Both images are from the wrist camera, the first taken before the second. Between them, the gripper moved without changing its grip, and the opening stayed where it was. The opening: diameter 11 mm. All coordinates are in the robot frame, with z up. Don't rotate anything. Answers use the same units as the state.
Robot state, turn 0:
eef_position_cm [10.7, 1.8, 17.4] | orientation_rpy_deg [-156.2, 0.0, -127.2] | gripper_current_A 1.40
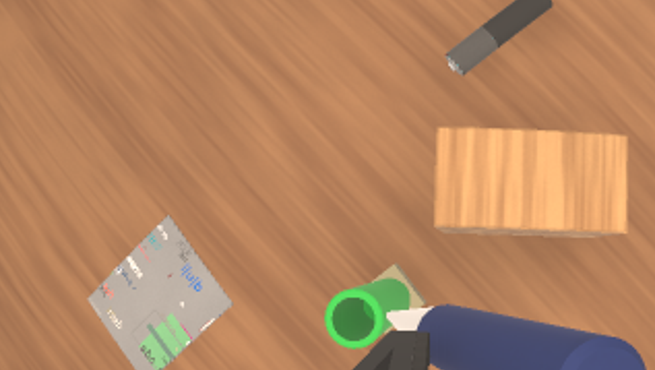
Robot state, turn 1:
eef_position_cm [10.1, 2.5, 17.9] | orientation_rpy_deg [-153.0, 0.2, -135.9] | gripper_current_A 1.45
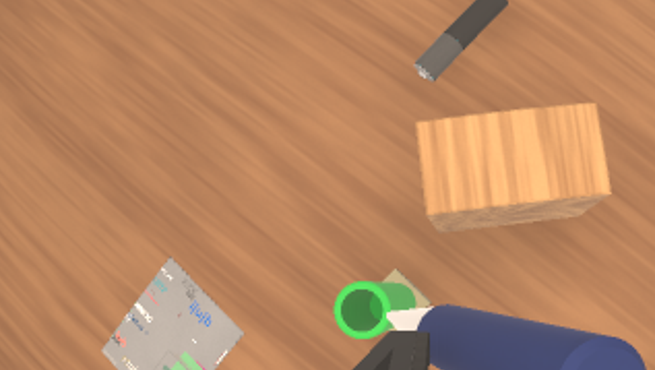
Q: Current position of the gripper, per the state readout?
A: [10.1, 2.5, 17.9]
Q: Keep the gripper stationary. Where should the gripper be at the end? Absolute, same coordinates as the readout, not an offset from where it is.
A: [10.1, 2.5, 17.9]
